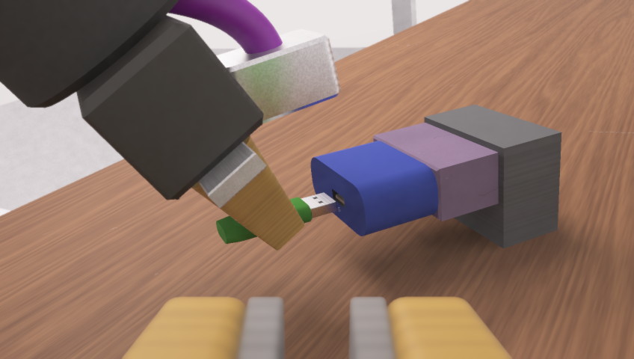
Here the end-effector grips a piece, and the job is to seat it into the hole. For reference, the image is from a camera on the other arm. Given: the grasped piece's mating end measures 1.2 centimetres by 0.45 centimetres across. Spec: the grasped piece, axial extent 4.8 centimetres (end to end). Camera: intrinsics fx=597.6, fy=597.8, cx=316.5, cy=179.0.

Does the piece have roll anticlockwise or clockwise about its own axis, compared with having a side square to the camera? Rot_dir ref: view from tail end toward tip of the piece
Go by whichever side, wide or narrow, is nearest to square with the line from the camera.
clockwise
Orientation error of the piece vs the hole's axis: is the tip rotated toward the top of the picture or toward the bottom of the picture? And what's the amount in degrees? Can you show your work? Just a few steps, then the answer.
Tip at [330, 201]
30 mm back along its center line: [264, 220]
If it were straight, that would be at [263, 220]
The difference has a component of 0.1 px toward the top of the picture
At about 2.47 px/mm, that's 0.1 / 2.47 = 0.0 mm
Its tail end leans asin(0.0 / 30) = 0° that way
=> 0 deg
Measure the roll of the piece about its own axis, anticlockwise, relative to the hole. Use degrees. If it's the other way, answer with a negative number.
0
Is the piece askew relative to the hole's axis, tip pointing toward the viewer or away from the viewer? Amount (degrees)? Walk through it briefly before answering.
If it were straight, the piece would be seen about 70° from end-on
It's seen about 68° from end-on
Its tail end leans 70 - 68 = 2° toward the viewer, so its tip points away from the viewer
=> 2 deg away
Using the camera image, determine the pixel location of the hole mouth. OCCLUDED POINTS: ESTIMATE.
[338, 198]
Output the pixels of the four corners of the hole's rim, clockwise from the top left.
[331, 188], [344, 198], [345, 208], [332, 198]
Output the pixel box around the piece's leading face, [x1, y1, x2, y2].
[324, 192, 337, 211]
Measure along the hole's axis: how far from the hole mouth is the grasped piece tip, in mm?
4.1 mm
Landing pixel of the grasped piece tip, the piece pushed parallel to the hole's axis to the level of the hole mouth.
[339, 199]
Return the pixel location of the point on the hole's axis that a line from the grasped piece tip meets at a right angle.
[329, 200]
